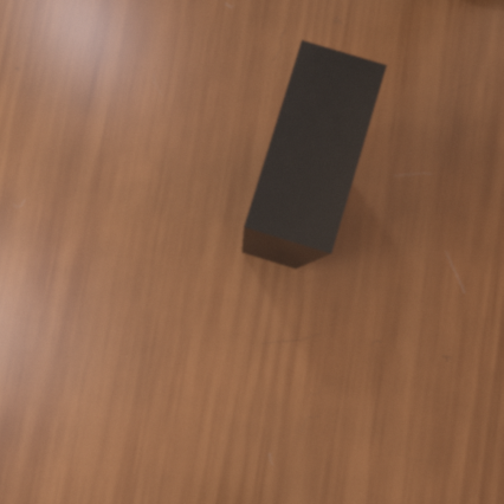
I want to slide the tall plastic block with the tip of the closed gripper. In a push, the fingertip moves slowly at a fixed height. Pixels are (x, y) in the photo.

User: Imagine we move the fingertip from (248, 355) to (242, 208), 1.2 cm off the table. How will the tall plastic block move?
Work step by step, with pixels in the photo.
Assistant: In the photo, it goes mostly up.
The center of mass is at (298, 179). Projected to the push's height, it's at (289, 196).
The push's line passes left of the center of mass.
Pushing up, left of the center of mass, turns it clockwise.
Answer: It slides, and turns clockwise by about 45° (seen from above).
